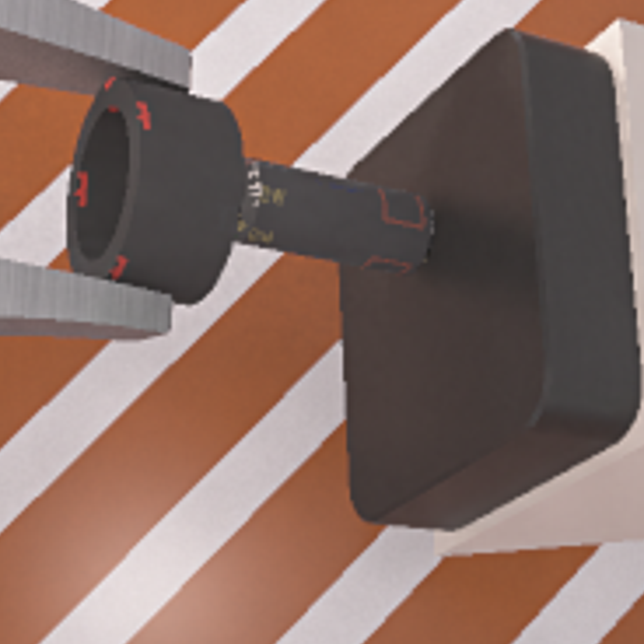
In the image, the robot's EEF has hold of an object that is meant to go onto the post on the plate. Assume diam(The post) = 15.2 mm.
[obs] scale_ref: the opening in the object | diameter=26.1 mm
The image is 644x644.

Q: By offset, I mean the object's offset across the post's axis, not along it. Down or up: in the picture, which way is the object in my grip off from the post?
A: down
